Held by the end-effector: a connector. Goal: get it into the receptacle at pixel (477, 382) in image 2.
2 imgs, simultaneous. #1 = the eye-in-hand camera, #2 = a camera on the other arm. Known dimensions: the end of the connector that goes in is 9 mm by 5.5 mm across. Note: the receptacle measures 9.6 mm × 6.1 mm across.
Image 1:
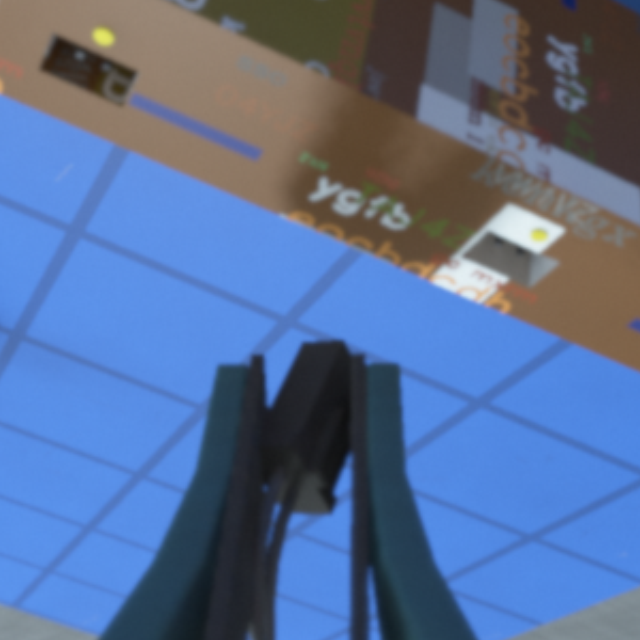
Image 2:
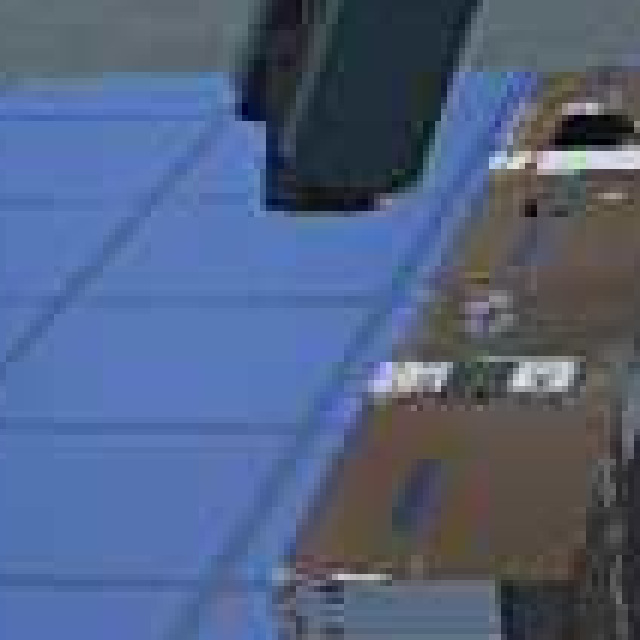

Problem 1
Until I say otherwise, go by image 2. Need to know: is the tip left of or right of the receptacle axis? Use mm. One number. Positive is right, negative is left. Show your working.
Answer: Tip at (320, 211), receptacle at (477, 382)
Gap along the axis ≈ 12.0 mm
Pushed straight in, it lands at (333, 336)
Its miss has a component of 138.3 px left
Scale that way ≈ 11.14 px/mm
Offset = 138.3 / 11.14 = 12.4 mm
=> -12.4
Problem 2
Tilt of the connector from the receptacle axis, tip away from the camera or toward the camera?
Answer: Toward
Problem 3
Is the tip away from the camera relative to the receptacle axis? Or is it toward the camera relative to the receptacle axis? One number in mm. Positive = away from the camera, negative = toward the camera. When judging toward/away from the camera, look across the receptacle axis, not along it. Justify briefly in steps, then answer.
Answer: Image 2: tip at (320, 211), receptacle at (477, 382)
Image 1: tip at (339, 367), receptacle at (509, 259)
Let g be the gap along the axis, d the offset away from image 2's camera, and s the offset to the right in image 2
s ≈ -12.4 mm
In image 2 it looks 16.6 mm out along the axis: 0.94 g + 0.35 d + 0.01 s = 16.6
In image 1 it looks -18.8 mm across the axis (right is positive): -0.94 d + 0.34 s = -18.8
Solving: g = 12.0 mm, d = 15.5 mm
=> 15.5
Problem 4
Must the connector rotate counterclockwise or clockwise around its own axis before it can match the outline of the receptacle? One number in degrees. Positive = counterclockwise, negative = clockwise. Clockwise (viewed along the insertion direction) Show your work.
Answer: Across its tip, its midline runs from (282, 212) to (357, 210)
Matched to the receptacle, that would run from (309, 214) to (330, 208)
So it's rolled about 37° clockwise
=> 37
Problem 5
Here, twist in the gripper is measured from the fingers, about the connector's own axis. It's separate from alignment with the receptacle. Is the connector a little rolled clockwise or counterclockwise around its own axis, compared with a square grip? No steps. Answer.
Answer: Counterclockwise
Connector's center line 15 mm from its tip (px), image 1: (291, 471)
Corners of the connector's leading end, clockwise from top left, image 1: (303, 339), (344, 337), (374, 394), (333, 395)
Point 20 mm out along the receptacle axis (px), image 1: (503, 415)
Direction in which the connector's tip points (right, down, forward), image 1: [0.34, -0.55, 0.76]
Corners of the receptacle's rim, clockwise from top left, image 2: (451, 363), (519, 362), (503, 401), (433, 402)
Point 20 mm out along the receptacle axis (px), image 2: (456, 163)
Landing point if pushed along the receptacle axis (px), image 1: (353, 283)
